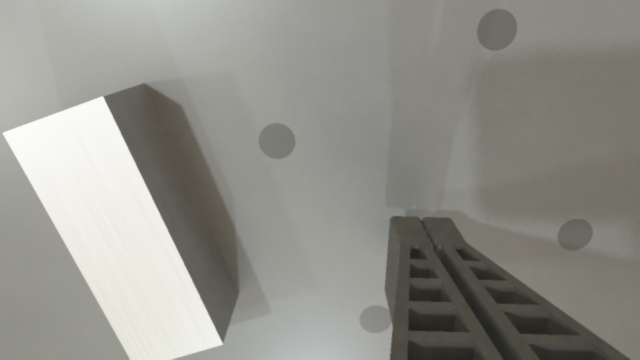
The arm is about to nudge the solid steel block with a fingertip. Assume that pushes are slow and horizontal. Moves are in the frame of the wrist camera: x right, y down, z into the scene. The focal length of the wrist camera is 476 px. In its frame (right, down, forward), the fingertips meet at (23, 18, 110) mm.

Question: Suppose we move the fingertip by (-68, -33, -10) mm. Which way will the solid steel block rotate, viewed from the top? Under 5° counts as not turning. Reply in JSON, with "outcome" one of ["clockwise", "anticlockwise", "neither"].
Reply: {"outcome": "anticlockwise"}

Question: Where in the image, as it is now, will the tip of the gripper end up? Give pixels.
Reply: (106, 104)

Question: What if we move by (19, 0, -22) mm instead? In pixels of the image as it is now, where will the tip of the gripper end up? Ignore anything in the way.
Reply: (542, 274)

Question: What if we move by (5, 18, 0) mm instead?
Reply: (439, 331)

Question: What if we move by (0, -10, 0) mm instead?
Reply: (417, 210)
